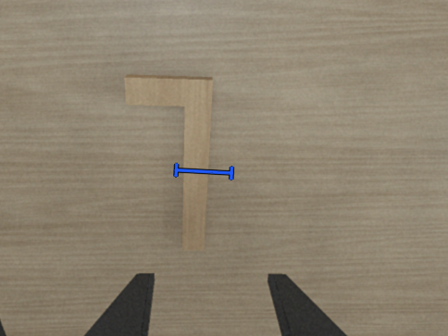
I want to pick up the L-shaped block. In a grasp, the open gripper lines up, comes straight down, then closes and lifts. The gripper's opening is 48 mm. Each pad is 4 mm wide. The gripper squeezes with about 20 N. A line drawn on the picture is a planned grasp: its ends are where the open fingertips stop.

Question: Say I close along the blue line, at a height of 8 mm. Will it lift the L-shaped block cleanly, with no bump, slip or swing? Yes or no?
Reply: Yes
